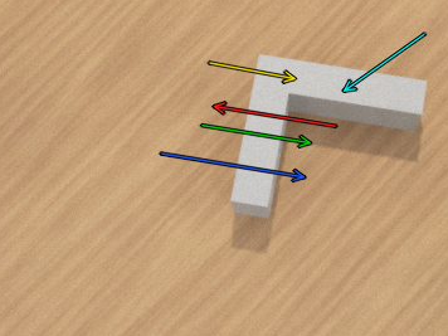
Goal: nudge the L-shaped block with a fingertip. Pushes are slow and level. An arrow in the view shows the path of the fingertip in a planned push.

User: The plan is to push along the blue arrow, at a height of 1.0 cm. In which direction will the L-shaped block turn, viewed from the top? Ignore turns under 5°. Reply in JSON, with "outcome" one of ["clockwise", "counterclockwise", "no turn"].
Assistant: {"outcome": "counterclockwise"}
